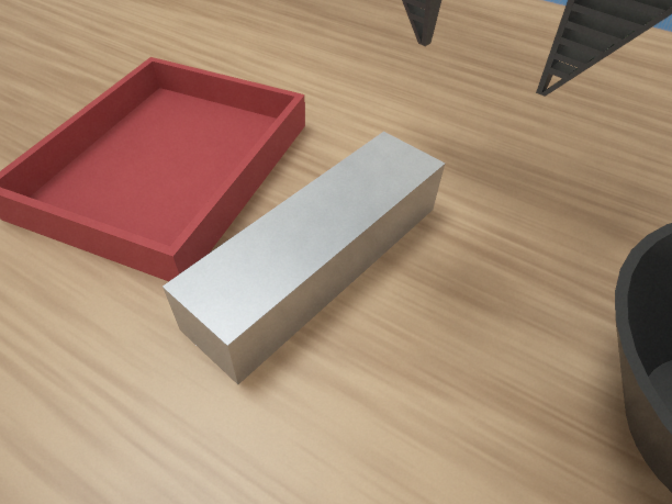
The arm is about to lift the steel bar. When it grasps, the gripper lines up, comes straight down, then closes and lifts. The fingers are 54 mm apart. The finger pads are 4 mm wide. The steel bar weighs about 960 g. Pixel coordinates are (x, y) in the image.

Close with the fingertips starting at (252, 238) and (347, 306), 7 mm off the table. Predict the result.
It's held firmly, and lifts cleanly.
